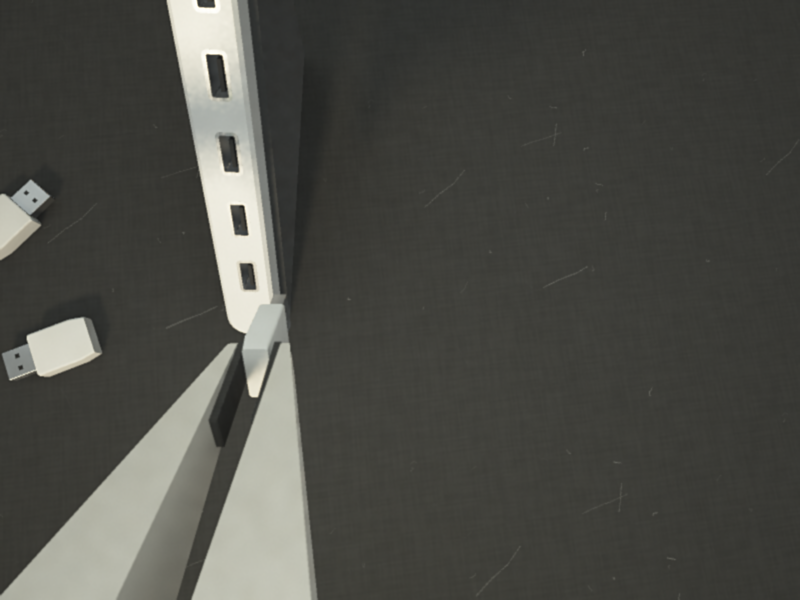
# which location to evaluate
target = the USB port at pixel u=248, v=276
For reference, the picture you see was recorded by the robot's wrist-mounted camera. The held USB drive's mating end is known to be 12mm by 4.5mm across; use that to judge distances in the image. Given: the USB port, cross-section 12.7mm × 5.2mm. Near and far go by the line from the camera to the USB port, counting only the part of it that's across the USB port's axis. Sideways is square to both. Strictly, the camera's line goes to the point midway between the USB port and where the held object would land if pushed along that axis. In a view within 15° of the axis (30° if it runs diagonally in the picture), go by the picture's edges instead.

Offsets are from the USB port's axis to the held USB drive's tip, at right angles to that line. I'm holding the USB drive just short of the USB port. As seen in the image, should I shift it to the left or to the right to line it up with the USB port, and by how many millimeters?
To the left, 14.6 mm
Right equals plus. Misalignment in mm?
14.6 mm
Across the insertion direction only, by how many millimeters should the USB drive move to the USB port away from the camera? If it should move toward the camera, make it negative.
+13.8 mm
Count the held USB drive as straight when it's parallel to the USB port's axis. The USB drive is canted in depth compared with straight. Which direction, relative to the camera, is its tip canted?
Away from the camera
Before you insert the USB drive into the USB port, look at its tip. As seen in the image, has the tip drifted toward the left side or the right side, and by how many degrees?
The right side, 4 degrees
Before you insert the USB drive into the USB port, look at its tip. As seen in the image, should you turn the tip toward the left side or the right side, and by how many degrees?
The left side, 4 degrees
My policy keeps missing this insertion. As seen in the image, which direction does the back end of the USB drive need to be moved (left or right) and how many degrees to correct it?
Right, 4 degrees
